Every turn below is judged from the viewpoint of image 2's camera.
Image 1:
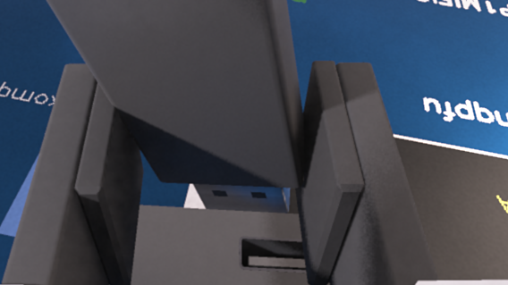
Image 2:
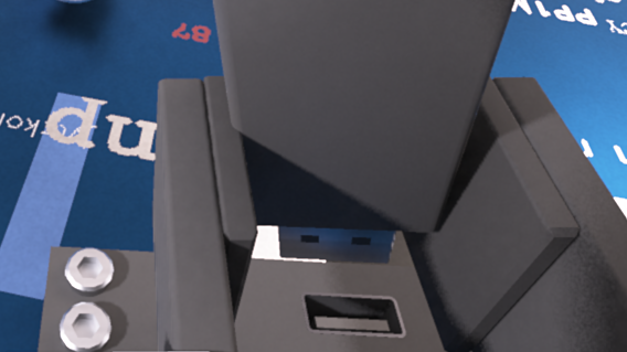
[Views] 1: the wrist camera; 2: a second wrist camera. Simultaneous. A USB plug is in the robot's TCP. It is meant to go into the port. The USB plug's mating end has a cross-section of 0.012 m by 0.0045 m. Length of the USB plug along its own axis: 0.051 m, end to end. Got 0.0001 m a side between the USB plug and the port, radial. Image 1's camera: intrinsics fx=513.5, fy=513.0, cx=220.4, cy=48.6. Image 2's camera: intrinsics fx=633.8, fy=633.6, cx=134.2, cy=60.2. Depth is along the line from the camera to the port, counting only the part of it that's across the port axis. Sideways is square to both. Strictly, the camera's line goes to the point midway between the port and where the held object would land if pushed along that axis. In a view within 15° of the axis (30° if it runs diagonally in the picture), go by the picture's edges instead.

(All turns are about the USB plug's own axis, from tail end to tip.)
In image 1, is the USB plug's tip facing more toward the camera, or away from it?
away
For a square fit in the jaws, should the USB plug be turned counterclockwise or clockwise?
counterclockwise
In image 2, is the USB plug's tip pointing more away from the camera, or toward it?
away
